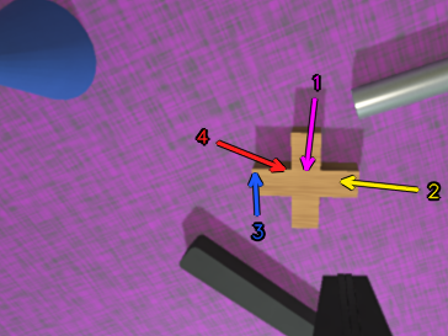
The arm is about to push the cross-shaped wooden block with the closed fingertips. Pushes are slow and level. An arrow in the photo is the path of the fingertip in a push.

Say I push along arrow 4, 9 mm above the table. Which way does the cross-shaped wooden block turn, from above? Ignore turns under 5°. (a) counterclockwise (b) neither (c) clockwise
a
